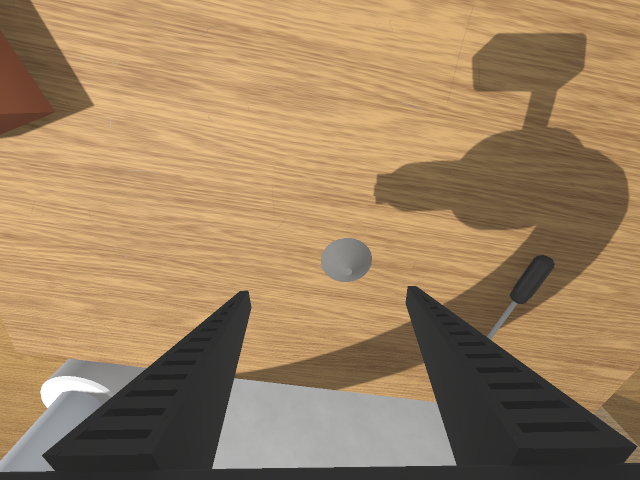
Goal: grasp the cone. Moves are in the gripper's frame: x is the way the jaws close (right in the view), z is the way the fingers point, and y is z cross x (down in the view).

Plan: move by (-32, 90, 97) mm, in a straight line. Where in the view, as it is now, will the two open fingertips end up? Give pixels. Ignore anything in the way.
(254, 312) and (325, 311)

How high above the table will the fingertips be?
39 mm

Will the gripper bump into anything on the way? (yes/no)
no

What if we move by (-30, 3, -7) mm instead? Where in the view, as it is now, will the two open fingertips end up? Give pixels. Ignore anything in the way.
(169, 318) and (330, 313)

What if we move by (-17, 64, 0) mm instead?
(234, 403) and (357, 401)

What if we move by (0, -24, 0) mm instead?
(239, 244) and (413, 239)

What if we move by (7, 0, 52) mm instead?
(284, 239) and (394, 236)
